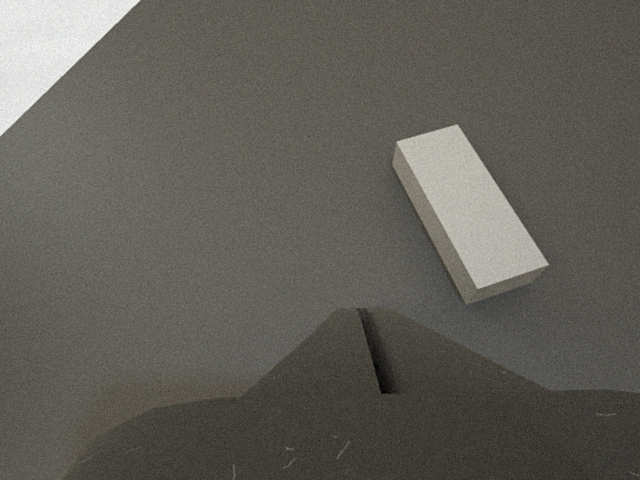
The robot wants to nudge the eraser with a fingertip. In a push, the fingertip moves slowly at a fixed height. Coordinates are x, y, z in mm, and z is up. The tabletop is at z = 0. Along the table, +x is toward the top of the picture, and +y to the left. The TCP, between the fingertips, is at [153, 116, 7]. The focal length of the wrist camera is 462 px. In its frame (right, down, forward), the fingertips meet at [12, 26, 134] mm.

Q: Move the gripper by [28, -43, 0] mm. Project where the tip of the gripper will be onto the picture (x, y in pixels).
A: [493, 243]

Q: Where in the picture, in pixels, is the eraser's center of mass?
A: [461, 209]

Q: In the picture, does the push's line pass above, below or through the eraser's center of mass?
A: Below it

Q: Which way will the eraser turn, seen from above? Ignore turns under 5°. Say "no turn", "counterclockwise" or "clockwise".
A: counterclockwise
